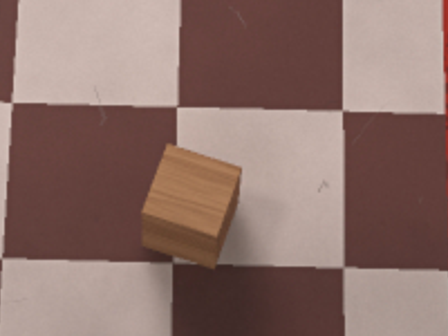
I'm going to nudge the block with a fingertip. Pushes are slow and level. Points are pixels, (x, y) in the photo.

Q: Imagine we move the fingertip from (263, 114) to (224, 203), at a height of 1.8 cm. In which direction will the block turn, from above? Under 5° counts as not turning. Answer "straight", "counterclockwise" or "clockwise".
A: clockwise
